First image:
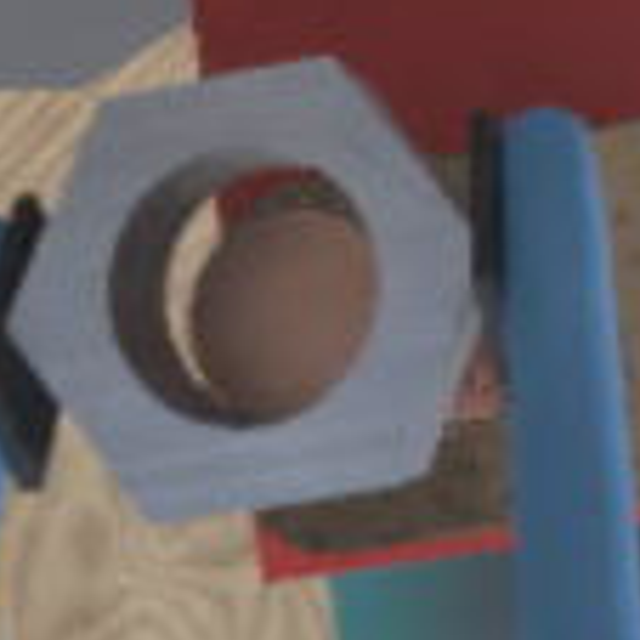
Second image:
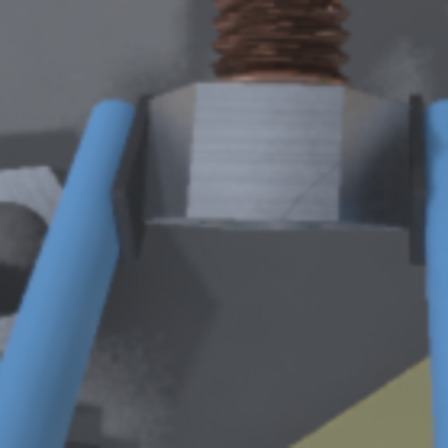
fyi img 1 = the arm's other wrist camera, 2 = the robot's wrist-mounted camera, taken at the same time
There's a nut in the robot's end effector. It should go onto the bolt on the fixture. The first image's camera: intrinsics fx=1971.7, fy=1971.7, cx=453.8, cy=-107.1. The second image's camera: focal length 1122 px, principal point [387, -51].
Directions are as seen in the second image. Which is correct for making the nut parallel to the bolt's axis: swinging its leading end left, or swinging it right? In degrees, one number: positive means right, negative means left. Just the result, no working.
-2

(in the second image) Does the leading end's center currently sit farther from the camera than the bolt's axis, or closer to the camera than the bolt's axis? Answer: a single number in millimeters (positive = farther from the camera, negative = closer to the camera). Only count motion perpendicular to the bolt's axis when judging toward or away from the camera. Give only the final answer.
2

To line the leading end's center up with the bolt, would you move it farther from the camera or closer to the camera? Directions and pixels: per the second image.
closer

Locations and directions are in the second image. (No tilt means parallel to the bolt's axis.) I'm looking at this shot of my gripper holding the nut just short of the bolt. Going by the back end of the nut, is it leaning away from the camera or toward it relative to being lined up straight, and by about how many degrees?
Toward the camera, 2°

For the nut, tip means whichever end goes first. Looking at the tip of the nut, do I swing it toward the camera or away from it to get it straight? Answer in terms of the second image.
Toward
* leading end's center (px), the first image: [288, 292]
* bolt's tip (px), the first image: [295, 317]
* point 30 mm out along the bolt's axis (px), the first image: [193, 295]
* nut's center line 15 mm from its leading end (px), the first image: [248, 286]
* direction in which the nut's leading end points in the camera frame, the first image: [0.13, 0.22, 0.97]
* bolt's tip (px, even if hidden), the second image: [280, 92]
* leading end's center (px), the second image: [281, 101]
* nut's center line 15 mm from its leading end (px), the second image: [275, 210]
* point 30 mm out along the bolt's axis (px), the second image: [274, 317]
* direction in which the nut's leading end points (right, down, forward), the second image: [0.03, -0.96, 0.28]
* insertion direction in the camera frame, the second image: [0.00, -0.97, 0.25]
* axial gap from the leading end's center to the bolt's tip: 1 mm
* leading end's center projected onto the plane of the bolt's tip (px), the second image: [281, 94]
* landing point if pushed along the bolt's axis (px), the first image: [291, 293]

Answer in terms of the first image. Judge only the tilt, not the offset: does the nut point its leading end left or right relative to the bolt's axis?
left

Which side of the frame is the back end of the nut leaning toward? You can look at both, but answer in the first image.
Right
